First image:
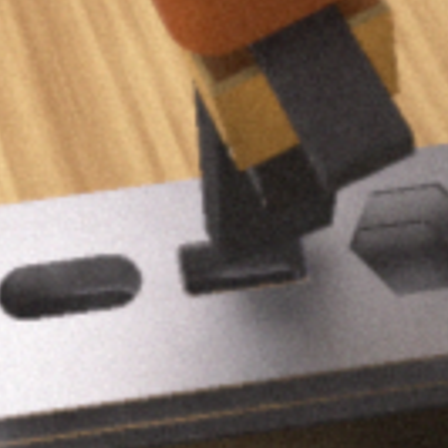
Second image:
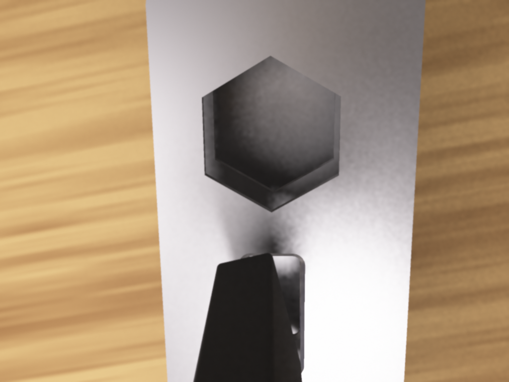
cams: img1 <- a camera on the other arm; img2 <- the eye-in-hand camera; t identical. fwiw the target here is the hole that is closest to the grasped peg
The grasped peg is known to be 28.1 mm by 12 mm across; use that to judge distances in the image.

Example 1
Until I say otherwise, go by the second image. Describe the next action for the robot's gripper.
Tilt the grasped peg's rear end 3° left and 2° toward the camera, pivoting on its tip. Roll it 13° clockwise, as seen from its rear end. Move the grasped peg 3 mm right and 6 mm away from the camera. Then push it straight in.
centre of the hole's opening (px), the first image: [243, 262]
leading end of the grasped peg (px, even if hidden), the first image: [268, 227]
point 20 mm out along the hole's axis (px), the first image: [245, 219]
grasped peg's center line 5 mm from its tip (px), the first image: [268, 216]
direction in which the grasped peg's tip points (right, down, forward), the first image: [0.09, 0.37, 0.92]
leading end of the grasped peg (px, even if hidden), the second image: [259, 316]
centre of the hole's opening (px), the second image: [272, 316]
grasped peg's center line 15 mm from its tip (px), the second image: [258, 355]
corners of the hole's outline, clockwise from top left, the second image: [242, 257], [301, 257], [300, 373], [245, 371]
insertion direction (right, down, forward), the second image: [0.07, -0.25, 0.97]
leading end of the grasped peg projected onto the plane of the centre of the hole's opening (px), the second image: [262, 293]
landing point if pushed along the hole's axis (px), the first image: [266, 251]
